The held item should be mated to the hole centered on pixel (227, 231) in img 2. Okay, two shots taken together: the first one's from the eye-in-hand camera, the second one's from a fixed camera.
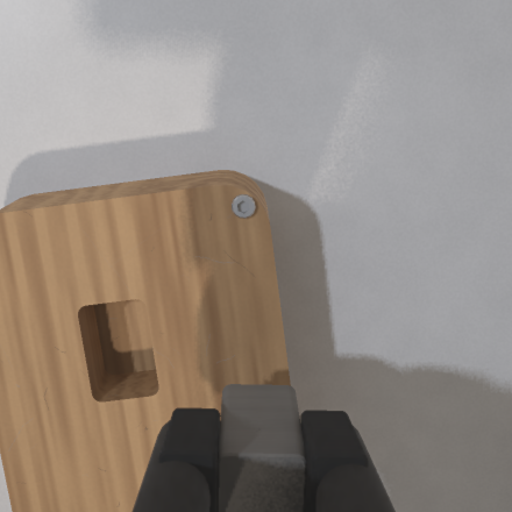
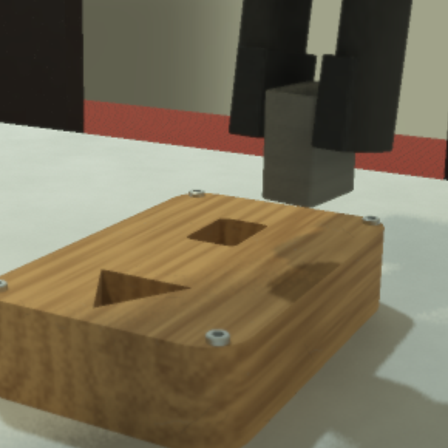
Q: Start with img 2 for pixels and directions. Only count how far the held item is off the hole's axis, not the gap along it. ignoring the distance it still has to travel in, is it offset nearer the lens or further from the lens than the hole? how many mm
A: nearer the lens, 26.5 mm
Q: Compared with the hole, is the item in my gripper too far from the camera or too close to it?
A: It's too close to the camera.
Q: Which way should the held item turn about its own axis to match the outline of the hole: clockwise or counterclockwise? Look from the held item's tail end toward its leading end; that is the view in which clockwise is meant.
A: Counterclockwise
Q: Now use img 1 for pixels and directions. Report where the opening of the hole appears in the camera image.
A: (118, 351)
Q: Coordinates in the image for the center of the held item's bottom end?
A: (258, 435)
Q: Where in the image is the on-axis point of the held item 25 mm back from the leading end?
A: (260, 506)
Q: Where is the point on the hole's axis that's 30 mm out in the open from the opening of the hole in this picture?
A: (91, 410)
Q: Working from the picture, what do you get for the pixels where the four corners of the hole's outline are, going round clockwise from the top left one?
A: (76, 306), (144, 298), (160, 395), (93, 403)
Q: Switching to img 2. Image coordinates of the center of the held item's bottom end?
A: (308, 194)
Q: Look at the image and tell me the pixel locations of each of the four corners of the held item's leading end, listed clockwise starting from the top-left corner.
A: (261, 198), (306, 181), (353, 190), (310, 208)
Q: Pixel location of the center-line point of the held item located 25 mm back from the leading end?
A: (312, 100)
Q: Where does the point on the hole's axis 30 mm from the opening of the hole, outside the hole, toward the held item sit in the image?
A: (230, 132)
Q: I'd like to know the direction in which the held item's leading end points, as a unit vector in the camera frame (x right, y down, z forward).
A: [-0.02, 0.97, 0.25]
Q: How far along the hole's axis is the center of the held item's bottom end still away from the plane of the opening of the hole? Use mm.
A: 19.3 mm
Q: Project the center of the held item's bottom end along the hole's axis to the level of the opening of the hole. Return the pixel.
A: (305, 264)
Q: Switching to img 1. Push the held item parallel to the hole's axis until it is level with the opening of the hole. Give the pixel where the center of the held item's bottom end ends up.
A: (256, 395)
